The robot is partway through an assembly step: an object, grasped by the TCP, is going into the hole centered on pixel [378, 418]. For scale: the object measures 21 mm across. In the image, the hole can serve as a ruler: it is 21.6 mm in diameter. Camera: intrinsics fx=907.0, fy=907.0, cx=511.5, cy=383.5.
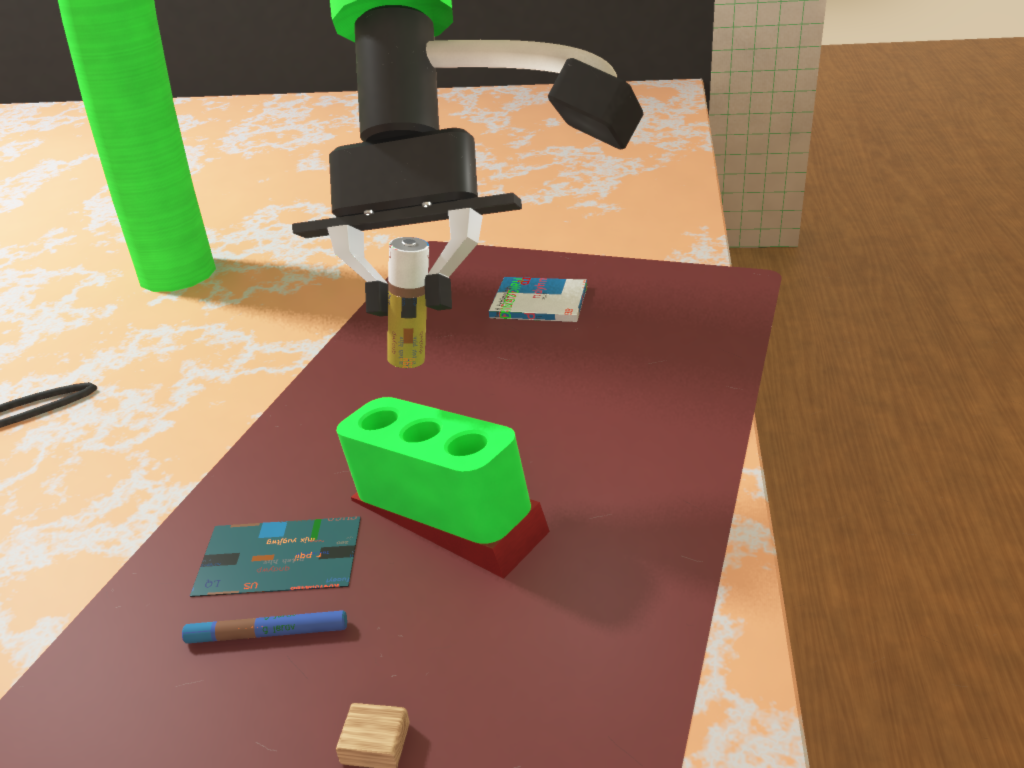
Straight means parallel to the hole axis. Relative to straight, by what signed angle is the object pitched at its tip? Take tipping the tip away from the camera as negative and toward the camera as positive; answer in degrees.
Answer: -5°

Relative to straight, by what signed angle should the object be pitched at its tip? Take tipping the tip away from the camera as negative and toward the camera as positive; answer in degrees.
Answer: +5°

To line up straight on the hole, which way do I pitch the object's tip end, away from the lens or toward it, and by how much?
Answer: Toward the lens, 5°

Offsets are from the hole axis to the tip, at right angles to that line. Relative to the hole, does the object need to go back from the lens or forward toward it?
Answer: Forward toward the lens, 5.3 mm.

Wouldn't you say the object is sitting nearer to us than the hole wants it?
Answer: No

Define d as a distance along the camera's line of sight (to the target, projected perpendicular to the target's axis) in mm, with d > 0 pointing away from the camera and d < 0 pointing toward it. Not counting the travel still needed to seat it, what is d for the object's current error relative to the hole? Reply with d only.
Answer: 5.3

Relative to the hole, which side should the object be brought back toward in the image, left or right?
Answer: Left

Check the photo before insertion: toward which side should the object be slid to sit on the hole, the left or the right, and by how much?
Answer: The left, 24.2 mm

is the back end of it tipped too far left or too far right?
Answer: right

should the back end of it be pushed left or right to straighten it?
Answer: left
